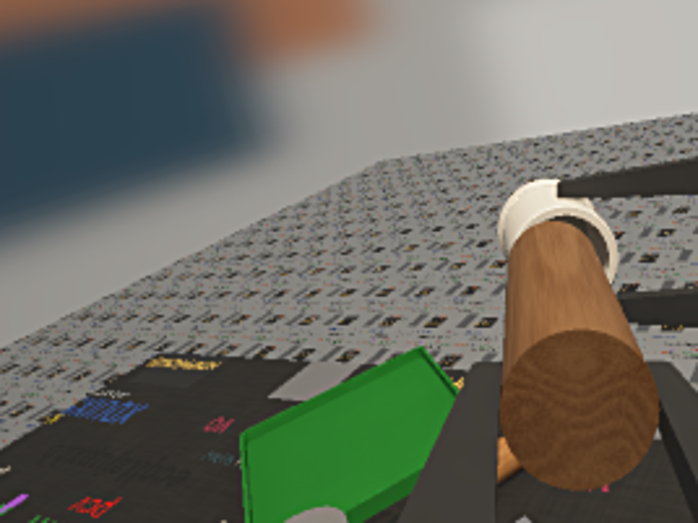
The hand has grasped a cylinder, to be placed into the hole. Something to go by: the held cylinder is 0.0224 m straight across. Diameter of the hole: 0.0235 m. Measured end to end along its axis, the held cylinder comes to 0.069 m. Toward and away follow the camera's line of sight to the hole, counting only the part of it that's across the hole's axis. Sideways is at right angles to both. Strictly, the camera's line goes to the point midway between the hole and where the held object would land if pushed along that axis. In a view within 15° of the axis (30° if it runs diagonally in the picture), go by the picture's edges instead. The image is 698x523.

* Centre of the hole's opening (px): (565, 260)
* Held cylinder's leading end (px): (552, 266)
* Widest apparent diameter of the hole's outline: 91 px
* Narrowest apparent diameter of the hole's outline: 88 px
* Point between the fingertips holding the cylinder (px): (571, 371)
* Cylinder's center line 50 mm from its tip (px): (568, 352)
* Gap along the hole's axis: 7.9 mm
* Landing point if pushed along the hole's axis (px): (548, 257)
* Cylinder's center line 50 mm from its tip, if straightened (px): (592, 351)
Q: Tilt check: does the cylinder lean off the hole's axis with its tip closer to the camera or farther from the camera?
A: Farther
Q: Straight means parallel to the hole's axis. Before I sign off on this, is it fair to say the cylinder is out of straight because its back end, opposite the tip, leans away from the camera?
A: No
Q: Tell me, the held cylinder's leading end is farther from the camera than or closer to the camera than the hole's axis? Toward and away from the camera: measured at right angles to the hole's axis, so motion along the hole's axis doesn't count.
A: Closer
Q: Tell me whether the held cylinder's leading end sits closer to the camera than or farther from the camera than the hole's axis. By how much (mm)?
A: Closer, 2.7 mm
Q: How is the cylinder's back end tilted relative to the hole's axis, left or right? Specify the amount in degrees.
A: Left, 4°
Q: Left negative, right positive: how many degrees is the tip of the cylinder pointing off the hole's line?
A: 4°
